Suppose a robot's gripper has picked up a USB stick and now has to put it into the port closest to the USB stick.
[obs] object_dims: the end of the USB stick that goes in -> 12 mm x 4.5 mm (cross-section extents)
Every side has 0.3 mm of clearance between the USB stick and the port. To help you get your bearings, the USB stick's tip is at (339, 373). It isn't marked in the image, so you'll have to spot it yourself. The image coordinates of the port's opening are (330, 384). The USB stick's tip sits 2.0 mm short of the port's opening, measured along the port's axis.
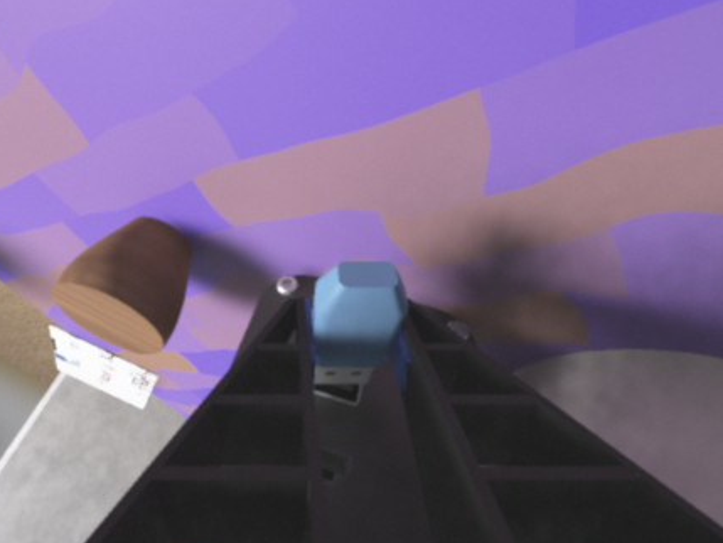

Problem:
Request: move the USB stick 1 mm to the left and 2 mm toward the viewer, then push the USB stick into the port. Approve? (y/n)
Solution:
No. Twist the USB stick 19 deg clockwise, as seen from its back end. Then make that move, and push it straight in.
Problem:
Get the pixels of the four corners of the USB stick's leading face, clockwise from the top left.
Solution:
(311, 364), (365, 364), (368, 383), (312, 383)
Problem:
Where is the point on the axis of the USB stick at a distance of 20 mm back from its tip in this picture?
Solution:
(351, 330)
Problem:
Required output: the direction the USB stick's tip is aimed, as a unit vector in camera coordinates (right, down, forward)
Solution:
[0.00, 0.59, 0.80]
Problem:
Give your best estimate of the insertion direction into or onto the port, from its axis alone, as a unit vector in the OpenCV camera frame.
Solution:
[0.01, 0.62, 0.79]
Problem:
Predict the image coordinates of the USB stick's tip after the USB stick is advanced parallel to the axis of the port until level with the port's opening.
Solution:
(338, 377)
